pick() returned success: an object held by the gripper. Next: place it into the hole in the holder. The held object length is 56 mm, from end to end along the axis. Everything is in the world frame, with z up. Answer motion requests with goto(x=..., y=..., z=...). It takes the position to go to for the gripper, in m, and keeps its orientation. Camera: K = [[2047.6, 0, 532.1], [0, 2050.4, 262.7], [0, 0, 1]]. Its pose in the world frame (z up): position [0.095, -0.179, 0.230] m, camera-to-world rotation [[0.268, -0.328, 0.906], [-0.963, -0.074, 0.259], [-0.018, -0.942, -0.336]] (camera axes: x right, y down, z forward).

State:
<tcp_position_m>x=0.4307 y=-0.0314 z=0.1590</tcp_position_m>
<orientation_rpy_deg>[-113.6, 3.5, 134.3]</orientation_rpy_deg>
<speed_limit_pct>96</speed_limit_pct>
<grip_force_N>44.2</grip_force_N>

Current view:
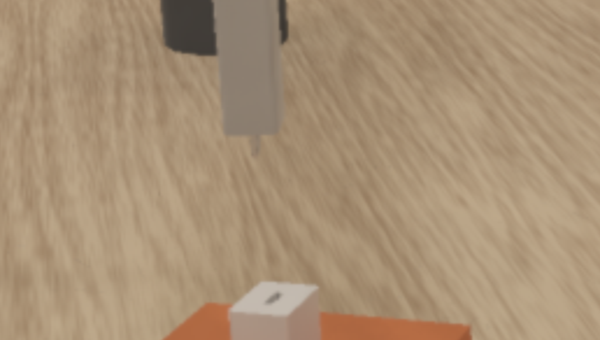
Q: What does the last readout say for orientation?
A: [-113.6, 3.5, 134.3]

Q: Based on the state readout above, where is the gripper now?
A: x=0.4307 y=-0.0314 z=0.1590

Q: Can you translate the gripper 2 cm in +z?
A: goto(x=0.4307, y=-0.0314, z=0.1790)
